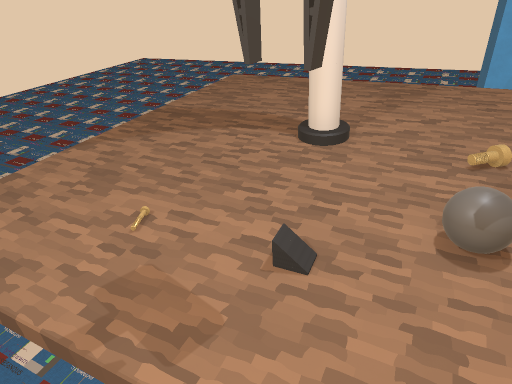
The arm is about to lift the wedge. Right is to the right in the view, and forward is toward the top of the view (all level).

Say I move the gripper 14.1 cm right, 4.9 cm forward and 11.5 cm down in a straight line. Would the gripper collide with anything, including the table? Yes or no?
No
